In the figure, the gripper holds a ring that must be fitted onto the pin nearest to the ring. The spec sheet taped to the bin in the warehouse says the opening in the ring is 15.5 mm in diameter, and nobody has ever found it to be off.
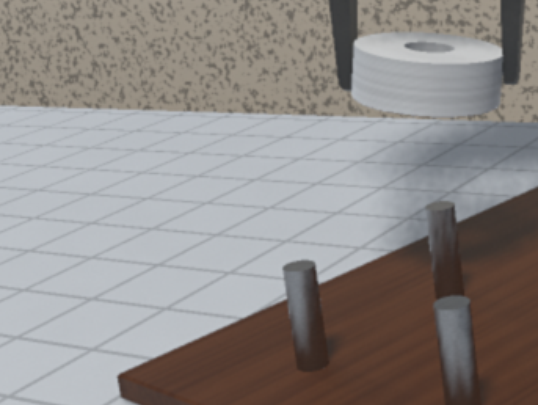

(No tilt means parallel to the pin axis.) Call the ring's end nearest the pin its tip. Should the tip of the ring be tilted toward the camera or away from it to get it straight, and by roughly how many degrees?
Toward the camera, 2°

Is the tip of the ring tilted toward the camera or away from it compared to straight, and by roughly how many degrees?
Away from the camera, 2°

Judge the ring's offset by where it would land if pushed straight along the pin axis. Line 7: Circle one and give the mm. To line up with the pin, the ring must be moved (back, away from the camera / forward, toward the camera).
Forward, toward the camera, 17 mm

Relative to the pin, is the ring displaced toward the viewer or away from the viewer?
Away from the viewer

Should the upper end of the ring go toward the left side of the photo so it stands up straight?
Yes

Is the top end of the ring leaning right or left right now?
Right
